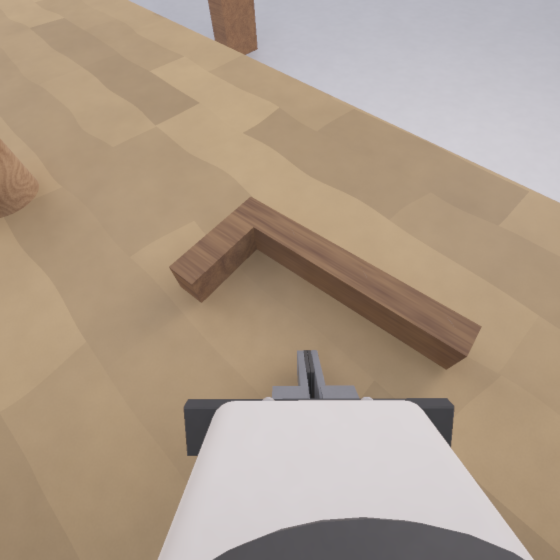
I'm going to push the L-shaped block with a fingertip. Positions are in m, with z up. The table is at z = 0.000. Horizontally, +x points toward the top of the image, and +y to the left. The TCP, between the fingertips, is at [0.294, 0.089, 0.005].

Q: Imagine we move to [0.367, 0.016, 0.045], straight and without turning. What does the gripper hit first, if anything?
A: The L-shaped block

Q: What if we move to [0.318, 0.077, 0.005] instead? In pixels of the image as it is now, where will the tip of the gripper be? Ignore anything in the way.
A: [325, 320]
